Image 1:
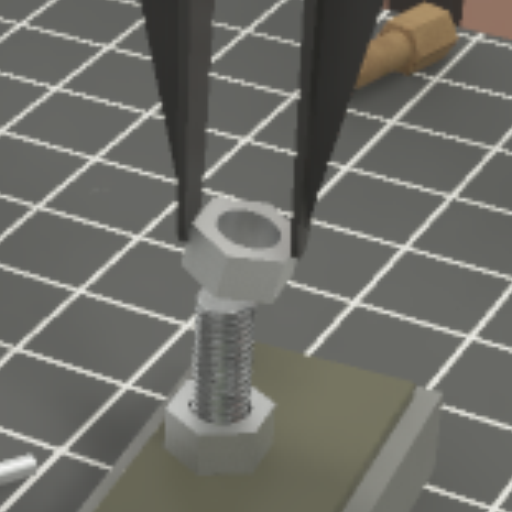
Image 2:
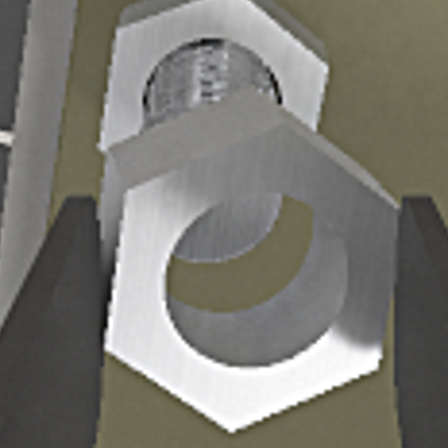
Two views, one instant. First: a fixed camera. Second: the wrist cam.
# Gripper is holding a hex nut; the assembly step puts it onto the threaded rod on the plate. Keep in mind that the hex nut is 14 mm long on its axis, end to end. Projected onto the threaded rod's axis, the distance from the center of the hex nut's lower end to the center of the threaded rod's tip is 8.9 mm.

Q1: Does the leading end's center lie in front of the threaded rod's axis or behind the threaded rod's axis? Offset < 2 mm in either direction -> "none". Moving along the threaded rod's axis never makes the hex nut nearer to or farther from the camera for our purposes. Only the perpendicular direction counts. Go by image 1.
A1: none
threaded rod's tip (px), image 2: (205, 193)
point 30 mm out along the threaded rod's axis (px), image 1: (231, 197)
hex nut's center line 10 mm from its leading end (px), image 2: (249, 268)
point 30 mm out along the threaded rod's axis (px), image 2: (197, 298)
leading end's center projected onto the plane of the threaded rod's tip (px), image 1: (234, 300)
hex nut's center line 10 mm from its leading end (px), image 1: (245, 240)
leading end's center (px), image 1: (235, 271)
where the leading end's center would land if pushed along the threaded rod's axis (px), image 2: (229, 204)
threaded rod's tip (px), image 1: (226, 296)

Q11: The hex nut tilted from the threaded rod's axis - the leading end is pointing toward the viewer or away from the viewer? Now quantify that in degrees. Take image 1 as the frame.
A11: away, 3 degrees
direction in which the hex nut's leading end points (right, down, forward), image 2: [-0.20, -0.38, 0.90]
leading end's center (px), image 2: (228, 231)

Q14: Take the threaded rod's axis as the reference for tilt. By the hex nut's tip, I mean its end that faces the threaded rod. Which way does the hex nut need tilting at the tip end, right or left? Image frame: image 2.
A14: Right

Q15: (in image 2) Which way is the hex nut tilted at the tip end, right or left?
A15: Left

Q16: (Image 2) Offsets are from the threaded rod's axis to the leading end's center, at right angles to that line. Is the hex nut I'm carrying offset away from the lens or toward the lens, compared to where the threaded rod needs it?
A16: It's offset away from the lens.

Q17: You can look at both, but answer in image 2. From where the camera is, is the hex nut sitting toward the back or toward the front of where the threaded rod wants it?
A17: back
